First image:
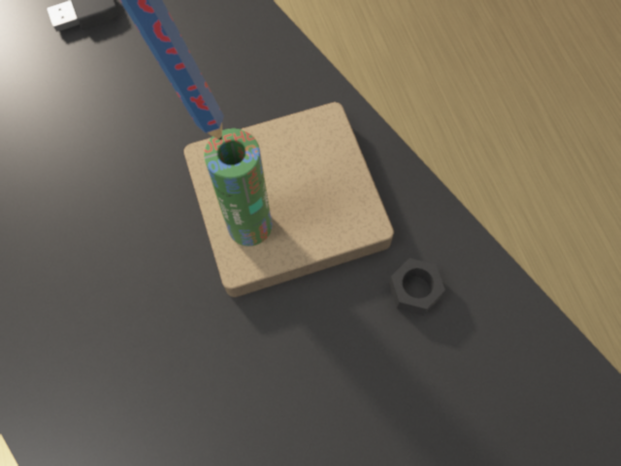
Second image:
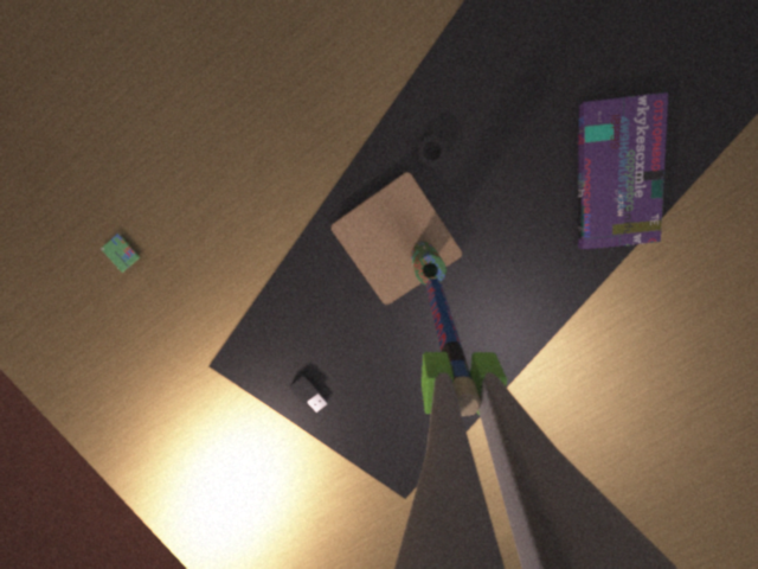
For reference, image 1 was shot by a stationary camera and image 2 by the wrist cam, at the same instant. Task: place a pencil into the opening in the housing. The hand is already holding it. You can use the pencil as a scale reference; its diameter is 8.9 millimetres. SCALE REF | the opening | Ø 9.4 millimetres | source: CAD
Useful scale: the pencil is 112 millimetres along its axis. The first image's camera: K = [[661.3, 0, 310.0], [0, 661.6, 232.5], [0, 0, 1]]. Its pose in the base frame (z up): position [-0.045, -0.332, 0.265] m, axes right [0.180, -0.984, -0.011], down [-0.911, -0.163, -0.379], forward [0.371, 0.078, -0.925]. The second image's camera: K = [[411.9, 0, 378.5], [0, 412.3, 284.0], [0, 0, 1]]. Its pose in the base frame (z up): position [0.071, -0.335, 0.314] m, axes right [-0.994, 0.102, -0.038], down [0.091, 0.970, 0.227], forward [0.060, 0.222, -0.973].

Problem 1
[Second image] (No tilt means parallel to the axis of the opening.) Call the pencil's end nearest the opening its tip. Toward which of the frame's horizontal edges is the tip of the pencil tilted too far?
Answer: Toward the top edge

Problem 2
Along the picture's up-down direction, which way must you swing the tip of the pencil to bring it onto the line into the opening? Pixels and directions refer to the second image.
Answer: Downward

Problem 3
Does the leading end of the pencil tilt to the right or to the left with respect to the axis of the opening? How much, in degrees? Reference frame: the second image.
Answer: 1 deg left

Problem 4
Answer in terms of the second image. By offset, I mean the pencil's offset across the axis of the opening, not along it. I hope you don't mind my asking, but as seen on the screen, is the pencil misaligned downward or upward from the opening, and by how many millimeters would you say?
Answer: Downward, 2.7 mm

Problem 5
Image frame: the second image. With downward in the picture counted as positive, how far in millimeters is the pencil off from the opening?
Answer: +2.7 mm

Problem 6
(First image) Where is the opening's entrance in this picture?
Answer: [231, 152]

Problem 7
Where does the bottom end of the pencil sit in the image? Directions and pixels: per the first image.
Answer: [220, 139]

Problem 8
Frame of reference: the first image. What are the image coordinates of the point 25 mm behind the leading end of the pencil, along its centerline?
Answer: [194, 93]

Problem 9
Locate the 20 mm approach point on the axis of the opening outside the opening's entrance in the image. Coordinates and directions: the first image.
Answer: [223, 119]

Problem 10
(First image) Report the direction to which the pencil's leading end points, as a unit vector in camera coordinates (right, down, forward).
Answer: [0.18, 0.40, 0.90]

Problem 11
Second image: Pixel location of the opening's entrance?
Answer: [430, 270]

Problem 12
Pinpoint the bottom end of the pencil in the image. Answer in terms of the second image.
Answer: [431, 277]

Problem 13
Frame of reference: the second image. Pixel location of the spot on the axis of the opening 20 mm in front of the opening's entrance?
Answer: [433, 277]

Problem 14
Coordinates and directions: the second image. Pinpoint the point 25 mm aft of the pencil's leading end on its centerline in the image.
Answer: [436, 295]

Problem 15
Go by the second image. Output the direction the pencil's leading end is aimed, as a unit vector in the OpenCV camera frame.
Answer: [0.01, -0.39, 0.92]

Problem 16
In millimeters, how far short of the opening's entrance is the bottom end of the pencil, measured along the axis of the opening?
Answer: 7.6 mm

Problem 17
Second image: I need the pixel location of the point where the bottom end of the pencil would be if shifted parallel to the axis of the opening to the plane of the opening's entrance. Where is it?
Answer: [430, 274]

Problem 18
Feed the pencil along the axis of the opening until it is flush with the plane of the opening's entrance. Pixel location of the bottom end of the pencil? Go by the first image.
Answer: [223, 150]
